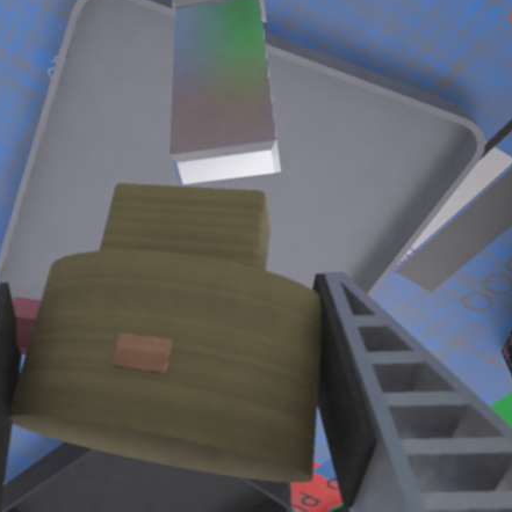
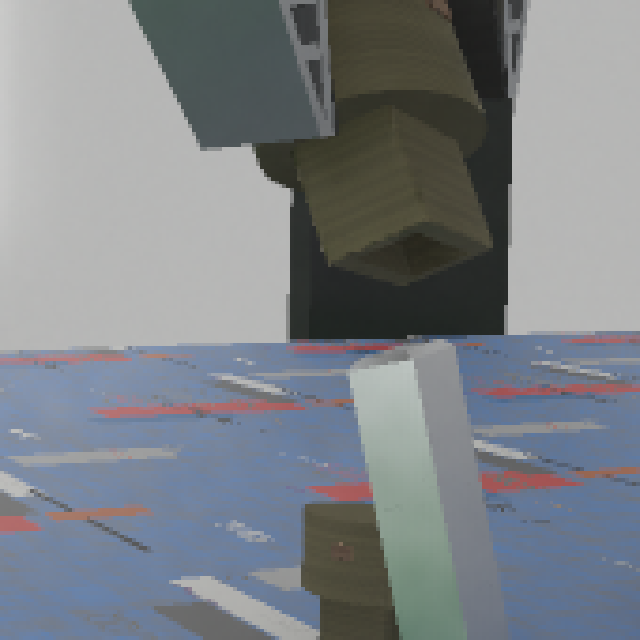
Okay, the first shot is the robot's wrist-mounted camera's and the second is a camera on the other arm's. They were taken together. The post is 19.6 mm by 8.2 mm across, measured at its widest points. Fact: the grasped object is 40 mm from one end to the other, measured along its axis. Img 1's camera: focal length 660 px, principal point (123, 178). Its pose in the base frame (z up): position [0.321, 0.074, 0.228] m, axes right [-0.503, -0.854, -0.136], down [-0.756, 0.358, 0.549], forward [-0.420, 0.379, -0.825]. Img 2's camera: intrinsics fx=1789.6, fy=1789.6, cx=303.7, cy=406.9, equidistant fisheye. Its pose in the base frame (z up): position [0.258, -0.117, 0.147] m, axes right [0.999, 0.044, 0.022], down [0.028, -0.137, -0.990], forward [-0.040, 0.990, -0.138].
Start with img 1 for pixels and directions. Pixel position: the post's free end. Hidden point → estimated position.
(225, 167)
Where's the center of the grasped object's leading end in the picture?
(193, 206)
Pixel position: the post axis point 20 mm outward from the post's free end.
(229, 254)
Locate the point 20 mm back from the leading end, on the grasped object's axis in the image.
(174, 315)
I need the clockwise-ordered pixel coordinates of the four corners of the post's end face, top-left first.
(176, 162), (270, 150), (274, 172), (183, 184)
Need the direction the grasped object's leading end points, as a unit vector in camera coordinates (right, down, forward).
[0.21, -0.85, 0.49]
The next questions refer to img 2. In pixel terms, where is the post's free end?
(401, 348)
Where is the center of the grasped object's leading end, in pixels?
(414, 256)
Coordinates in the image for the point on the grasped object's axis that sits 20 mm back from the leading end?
(365, 113)
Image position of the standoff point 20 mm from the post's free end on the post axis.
(369, 189)
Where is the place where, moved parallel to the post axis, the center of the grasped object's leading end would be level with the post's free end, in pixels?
(431, 340)
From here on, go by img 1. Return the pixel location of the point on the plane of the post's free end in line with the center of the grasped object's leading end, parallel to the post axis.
(194, 162)
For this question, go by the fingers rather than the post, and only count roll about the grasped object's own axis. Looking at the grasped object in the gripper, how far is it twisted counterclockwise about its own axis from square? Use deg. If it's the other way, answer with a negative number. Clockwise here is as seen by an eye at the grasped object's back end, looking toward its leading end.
12
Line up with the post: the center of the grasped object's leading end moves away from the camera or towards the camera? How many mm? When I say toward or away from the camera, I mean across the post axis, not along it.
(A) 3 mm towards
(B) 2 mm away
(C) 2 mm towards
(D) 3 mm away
B
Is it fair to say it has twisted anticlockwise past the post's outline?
No
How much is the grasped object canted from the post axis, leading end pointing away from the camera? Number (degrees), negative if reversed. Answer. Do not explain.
-12
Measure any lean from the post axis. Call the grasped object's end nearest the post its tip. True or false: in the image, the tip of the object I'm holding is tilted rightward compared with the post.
True
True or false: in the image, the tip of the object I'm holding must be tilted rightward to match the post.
False
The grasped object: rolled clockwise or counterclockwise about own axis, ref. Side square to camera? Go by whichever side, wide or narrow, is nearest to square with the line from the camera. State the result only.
Counterclockwise
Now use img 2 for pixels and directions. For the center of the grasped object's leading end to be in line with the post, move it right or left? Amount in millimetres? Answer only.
4 mm left
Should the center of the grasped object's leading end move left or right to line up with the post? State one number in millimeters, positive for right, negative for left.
-4
